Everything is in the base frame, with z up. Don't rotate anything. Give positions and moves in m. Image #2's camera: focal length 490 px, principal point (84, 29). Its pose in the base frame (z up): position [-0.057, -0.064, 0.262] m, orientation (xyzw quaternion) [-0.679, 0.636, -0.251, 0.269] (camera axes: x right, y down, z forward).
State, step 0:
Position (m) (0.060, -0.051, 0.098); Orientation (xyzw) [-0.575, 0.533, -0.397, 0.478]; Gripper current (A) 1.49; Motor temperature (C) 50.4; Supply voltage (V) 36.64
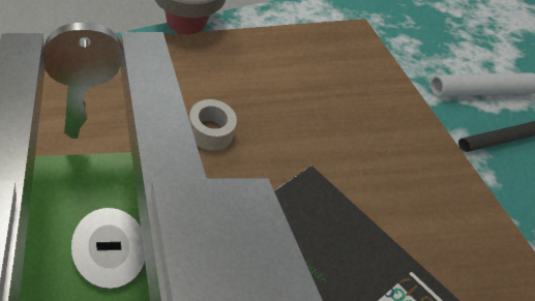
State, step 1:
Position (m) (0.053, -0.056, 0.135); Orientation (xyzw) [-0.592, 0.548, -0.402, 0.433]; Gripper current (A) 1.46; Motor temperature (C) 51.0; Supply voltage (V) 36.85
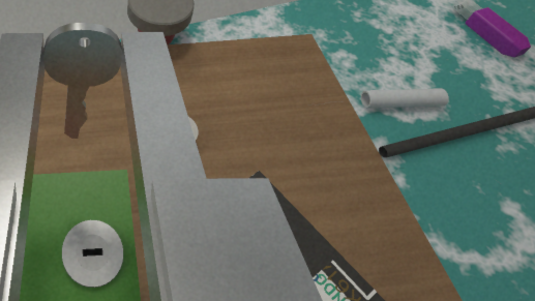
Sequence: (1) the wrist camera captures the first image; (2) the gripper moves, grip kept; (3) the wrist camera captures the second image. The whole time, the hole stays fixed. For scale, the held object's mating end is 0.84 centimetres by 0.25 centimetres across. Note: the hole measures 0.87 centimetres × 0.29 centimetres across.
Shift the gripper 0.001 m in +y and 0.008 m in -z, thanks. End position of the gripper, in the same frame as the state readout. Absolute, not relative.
(0.053, -0.055, 0.127)
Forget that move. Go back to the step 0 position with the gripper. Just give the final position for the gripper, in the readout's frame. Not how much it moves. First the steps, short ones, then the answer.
Now at (0.053, -0.056, 0.135)
Move by (0.007, 0.005, -0.037)
x: 0.053 + 0.007 = 0.060
y: -0.056 + 0.005 = -0.051
z: 0.135 - 0.037 = 0.098
Answer: (0.060, -0.051, 0.098)
